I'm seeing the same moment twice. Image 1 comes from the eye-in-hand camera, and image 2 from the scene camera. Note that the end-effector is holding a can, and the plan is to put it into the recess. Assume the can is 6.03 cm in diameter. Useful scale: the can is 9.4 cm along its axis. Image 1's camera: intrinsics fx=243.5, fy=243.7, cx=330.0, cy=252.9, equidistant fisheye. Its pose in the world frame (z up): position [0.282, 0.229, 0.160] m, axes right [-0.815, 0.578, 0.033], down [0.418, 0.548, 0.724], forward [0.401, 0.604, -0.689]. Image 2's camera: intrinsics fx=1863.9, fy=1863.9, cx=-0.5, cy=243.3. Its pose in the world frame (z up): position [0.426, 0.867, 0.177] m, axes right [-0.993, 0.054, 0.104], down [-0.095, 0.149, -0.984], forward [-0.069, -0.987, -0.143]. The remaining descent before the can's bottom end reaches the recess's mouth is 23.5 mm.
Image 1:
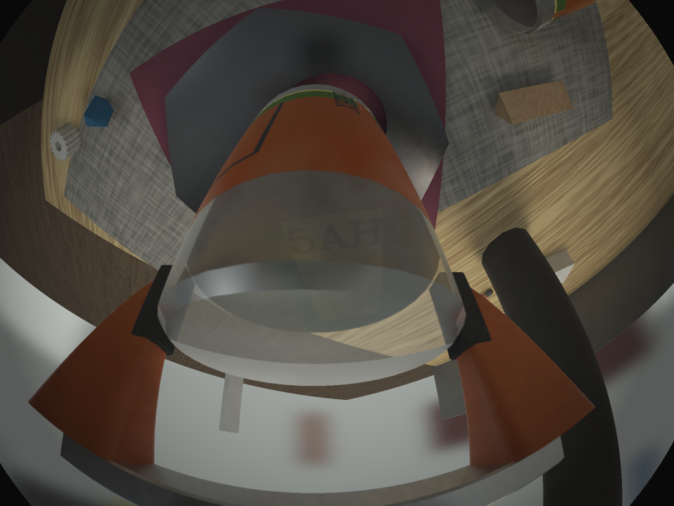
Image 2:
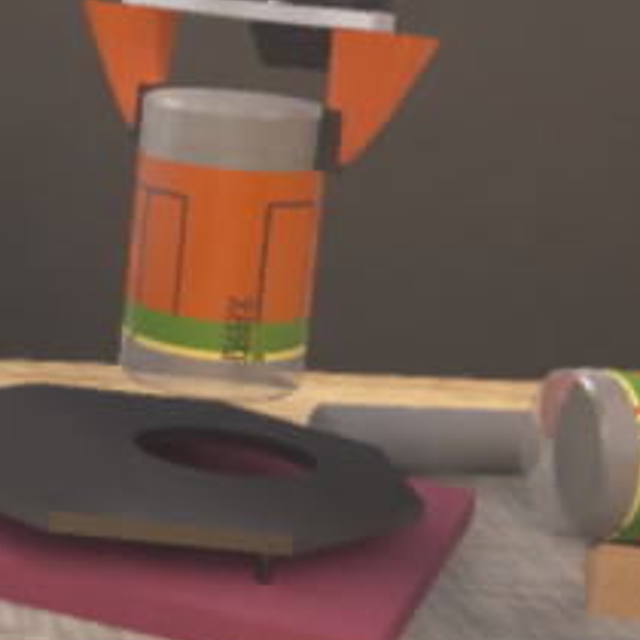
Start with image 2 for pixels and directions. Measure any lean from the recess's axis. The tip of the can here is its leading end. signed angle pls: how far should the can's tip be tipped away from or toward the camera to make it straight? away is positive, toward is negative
-2.9°
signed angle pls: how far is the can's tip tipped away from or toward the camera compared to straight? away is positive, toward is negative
+2.9°
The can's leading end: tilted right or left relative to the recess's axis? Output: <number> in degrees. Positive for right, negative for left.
+1.3
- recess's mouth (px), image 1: [331, 128]
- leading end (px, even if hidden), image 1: [315, 146]
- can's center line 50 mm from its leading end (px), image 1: [313, 214]
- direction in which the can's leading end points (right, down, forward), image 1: [-0.03, -0.76, 0.65]
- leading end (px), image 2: [209, 378]
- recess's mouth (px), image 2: [224, 450]
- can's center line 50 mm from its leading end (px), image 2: [224, 231]
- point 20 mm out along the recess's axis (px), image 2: [232, 392]
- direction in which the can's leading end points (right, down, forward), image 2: [-0.08, 0.98, 0.19]
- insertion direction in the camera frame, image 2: [-0.10, 0.98, 0.14]
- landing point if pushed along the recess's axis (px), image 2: [201, 446]
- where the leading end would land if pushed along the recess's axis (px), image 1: [316, 131]
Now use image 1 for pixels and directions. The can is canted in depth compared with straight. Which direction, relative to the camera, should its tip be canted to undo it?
Away from the camera
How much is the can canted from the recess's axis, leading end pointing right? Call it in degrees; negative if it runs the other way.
0.0
